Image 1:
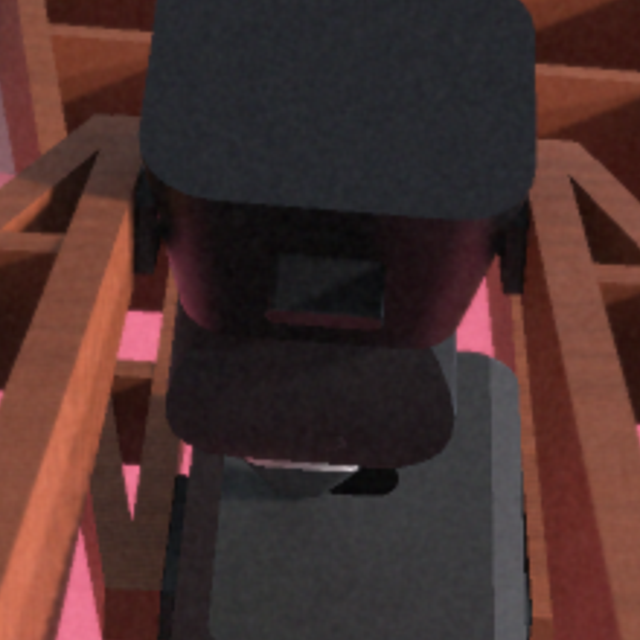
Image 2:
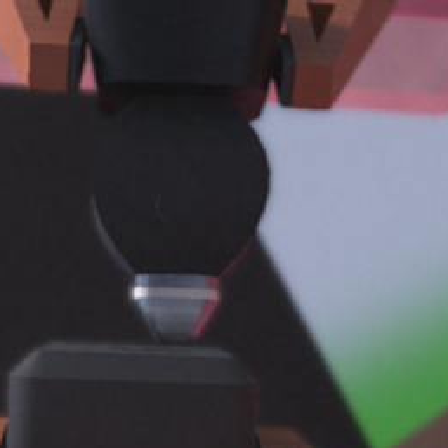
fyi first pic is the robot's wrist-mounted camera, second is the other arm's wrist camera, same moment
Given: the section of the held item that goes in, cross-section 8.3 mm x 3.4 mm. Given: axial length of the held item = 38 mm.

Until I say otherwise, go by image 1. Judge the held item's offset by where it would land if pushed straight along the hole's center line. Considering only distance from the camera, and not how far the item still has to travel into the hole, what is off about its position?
It is too close to the camera
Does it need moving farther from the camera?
Yes.
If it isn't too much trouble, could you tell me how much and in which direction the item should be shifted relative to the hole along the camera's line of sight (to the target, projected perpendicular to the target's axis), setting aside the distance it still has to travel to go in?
2 mm away from the camera
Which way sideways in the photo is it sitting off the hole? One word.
left
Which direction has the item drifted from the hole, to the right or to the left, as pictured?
It has drifted to the left.
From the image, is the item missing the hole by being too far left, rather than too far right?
Yes
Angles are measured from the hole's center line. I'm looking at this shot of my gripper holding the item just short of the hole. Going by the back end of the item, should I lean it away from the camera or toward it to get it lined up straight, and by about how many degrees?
Away from the camera, 8.0°
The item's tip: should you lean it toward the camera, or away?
toward
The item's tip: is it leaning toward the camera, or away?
away
